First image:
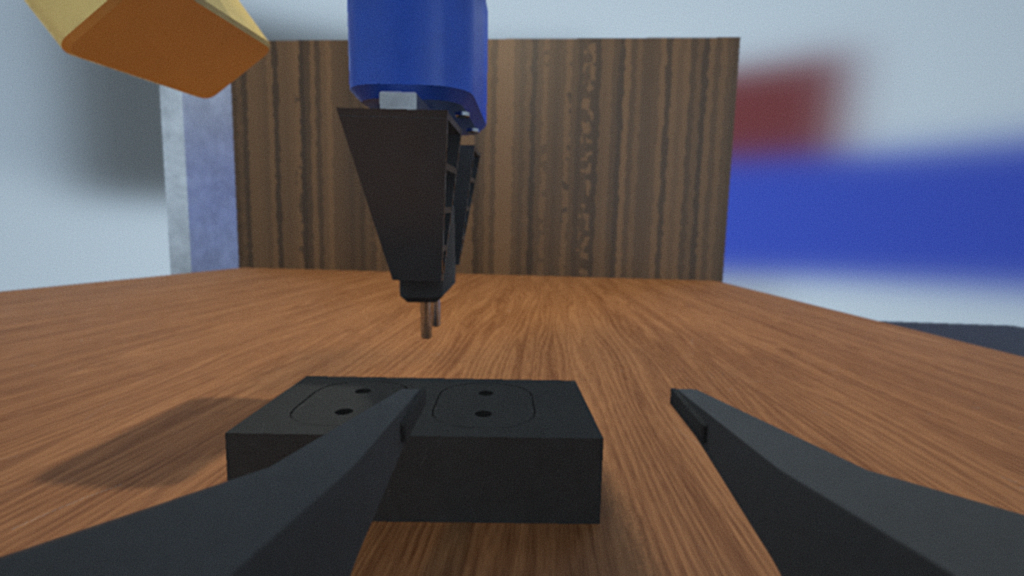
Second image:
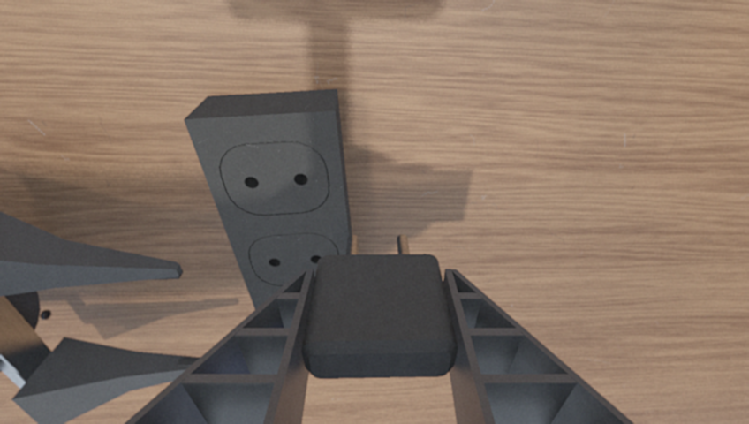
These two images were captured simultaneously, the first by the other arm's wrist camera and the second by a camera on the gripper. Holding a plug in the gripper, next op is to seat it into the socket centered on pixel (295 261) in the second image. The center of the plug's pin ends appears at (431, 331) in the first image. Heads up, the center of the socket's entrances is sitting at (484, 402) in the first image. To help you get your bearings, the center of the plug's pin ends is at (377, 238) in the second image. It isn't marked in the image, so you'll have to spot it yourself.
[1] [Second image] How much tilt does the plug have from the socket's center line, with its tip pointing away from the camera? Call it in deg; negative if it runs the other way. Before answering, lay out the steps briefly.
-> Tip at (377, 238)
50 mm back along its center line: (380, 357)
If it were straight, that would be at (389, 358)
The difference has a component of 1.1 px nearer to the camera
At about 2.15 px/mm, that's 1.1 / 2.15 = 0.5 mm
Its rear end leans asin(0.5 / 50) = 1° that way, so its tip points further from the camera
So: 1
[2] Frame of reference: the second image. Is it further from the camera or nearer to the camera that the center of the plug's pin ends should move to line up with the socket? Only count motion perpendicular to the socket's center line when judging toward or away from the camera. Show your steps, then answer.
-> The second image: tip at (377, 238), socket at (295, 261)
The first image: tip at (431, 331), socket at (484, 402)
Let g be the gap along the axis, d the offset away from the second image's camera, and s the offset to the right in the second image
s ≈ 33.7 mm
In the second image it looks -12.9 mm out along the axis: 0.7 g + 0.7 d - 0.1 s = -12.9
In the first image it looks 28.1 mm out along the axis: 0.94 g - 0.07 d + 0.34 s = 28.1
Solving: g = 15.5 mm, d = -29.1 mm
So: further
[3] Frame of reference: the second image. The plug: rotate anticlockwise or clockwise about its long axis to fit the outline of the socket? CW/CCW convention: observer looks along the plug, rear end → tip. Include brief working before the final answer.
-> Across its tip, its midline runs from (347, 238) to (407, 237)
Matched to the socket, that would run from (347, 239) to (407, 237)
So it's rolled about 2° clockwise
So: anticlockwise
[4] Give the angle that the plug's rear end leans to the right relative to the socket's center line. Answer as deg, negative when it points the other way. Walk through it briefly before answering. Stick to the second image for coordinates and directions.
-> Tip at (377, 238)
50 mm back along its center line: (380, 357)
If it were straight, that would be at (389, 358)
The difference has a component of 9.8 px to the left
At about 3.66 px/mm, that's 9.8 / 3.66 = 2.7 mm
Its rear end leans asin(2.7 / 50) = 3° that way, so its tip points to the right
So: -3
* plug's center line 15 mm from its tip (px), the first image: (430, 295)
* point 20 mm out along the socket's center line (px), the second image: (289, 295)
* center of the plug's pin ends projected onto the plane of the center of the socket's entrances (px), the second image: (375, 214)
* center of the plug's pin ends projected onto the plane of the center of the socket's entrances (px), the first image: (431, 369)
